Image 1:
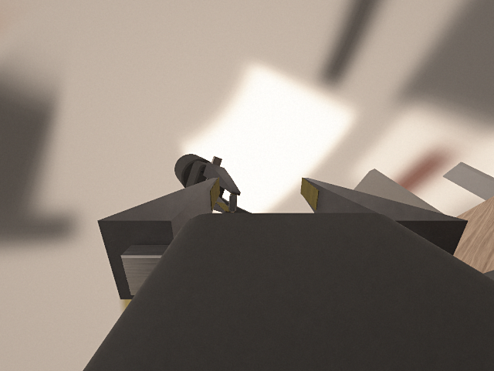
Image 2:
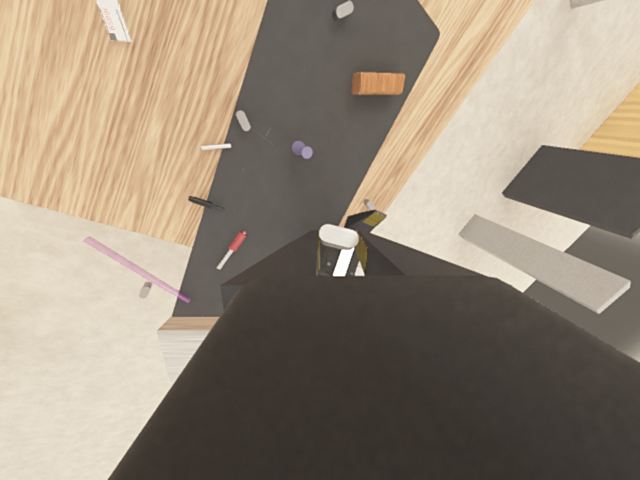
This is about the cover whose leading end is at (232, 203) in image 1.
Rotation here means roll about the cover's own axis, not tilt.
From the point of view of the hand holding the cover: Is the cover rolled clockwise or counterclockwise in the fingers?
clockwise
